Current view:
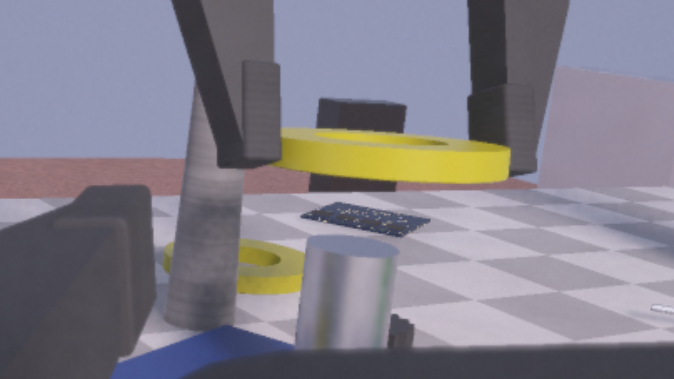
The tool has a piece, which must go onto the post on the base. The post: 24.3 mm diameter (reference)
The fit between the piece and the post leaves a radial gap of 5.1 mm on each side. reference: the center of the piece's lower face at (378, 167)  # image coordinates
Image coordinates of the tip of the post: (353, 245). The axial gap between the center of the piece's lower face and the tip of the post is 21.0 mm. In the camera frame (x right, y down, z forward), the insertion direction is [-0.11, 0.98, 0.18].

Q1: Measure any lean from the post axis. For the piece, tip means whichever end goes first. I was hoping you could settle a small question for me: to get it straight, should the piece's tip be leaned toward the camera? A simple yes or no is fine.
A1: No

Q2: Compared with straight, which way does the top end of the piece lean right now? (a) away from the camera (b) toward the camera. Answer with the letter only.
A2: a

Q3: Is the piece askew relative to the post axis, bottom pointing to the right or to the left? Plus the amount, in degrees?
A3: 3° right

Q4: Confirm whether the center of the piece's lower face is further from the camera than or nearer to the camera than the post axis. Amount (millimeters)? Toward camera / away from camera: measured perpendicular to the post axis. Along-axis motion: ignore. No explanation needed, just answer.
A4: 0.7 mm further

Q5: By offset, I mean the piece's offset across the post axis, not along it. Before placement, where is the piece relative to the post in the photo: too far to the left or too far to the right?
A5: It's too far to the right.

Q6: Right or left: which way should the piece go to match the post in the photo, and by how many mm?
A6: Left, 4.1 mm

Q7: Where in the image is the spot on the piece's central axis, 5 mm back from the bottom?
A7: (380, 148)

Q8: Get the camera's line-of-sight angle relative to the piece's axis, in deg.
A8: 85

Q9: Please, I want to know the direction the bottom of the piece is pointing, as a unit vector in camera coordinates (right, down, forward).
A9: [-0.07, 0.99, 0.12]

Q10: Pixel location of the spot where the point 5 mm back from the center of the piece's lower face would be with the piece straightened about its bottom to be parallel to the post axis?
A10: (381, 148)

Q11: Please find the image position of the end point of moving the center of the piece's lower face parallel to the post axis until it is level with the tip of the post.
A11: (368, 247)
